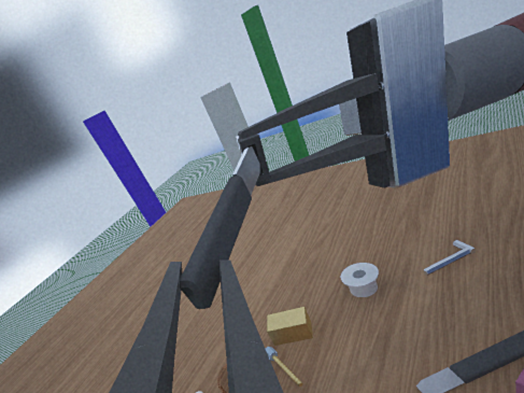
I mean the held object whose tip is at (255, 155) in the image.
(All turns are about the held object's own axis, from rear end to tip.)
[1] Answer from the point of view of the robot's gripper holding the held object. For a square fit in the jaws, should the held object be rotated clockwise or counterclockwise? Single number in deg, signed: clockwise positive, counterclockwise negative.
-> 28
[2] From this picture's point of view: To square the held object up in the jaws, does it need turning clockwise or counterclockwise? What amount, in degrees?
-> Clockwise, 28 degrees
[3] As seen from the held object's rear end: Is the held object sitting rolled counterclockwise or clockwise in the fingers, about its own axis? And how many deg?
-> Counterclockwise, 28 degrees
